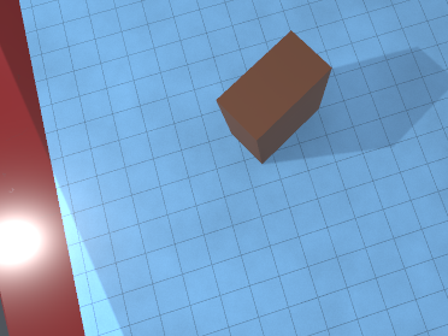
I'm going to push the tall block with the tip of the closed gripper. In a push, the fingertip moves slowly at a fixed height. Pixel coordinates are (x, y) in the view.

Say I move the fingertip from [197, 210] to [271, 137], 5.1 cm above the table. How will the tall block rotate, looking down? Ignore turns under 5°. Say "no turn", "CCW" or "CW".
CCW
